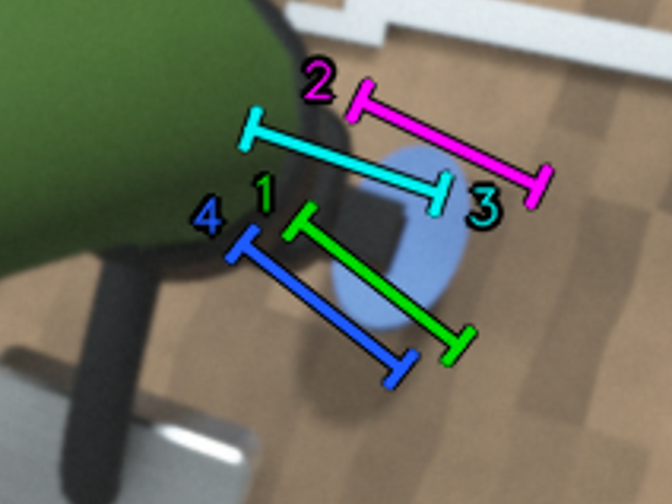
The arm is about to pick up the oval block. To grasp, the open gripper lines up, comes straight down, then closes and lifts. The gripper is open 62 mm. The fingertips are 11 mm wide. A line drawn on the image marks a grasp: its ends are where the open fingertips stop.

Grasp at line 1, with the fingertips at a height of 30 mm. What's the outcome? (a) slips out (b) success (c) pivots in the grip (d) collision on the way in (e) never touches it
b
